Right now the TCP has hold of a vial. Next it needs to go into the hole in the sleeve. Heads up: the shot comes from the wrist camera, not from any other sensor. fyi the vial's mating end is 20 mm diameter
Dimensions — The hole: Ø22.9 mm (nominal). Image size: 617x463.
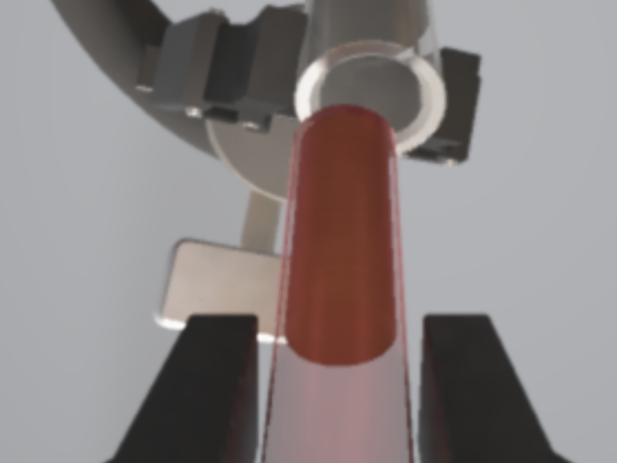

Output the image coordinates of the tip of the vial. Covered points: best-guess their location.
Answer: (344, 141)
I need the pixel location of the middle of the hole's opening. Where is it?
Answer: (371, 104)
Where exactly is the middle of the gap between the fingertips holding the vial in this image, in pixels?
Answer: (339, 381)
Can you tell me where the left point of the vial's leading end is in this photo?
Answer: (298, 141)
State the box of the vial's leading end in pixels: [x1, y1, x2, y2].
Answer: [298, 105, 390, 174]
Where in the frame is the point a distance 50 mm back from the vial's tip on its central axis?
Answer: (339, 370)
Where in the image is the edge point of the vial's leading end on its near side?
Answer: (344, 105)
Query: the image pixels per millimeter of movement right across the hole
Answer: 4.7
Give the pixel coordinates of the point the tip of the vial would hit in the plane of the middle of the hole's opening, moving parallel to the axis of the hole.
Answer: (345, 93)
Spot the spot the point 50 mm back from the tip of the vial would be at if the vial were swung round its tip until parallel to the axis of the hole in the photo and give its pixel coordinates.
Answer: (339, 371)
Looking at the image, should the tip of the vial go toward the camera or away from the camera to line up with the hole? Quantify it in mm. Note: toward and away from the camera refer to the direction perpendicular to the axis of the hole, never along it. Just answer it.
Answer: Away, 3 mm
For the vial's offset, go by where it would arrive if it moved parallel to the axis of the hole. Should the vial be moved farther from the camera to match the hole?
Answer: Yes
